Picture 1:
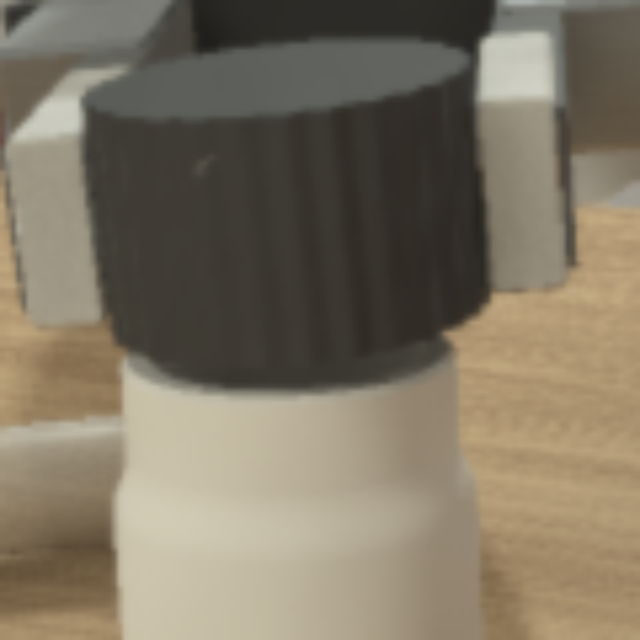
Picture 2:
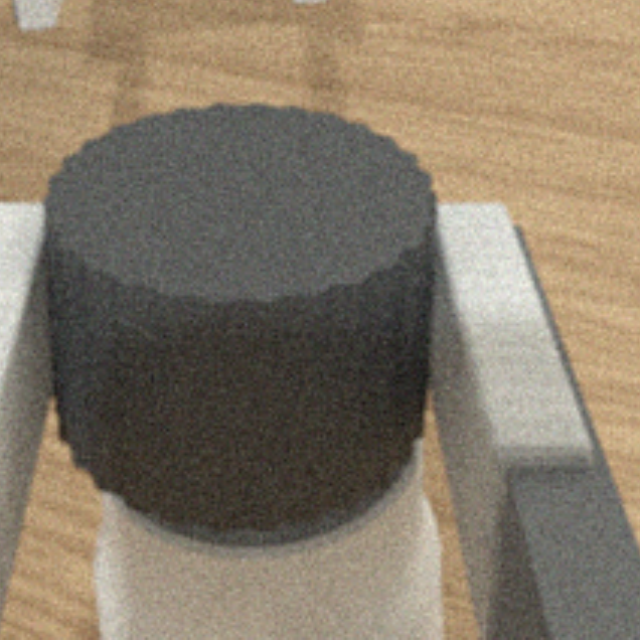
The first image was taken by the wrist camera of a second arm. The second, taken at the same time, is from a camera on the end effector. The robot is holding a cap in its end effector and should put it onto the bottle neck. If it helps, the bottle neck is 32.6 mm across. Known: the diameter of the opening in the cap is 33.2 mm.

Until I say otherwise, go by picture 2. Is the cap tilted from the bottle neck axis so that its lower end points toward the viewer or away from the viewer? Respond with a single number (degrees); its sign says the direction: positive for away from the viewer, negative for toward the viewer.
-1

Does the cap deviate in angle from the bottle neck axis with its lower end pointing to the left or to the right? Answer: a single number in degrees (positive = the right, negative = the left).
-3
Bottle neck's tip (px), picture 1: (289, 351)
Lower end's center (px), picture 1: (301, 312)
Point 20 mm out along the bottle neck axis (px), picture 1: (279, 148)
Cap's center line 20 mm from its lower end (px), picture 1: (279, 108)
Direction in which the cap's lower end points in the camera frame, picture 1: [0.09, 0.95, 0.31]
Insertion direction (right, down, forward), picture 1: [0.03, 0.96, 0.29]
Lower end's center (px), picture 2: (241, 393)
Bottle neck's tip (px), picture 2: (258, 426)
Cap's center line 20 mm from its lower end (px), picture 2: (240, 216)
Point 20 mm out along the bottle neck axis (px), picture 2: (246, 254)
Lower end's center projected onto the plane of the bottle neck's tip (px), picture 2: (243, 426)
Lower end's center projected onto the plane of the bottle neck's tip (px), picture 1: (303, 351)

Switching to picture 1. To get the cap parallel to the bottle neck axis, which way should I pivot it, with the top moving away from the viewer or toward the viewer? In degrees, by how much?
Away, 1 degree
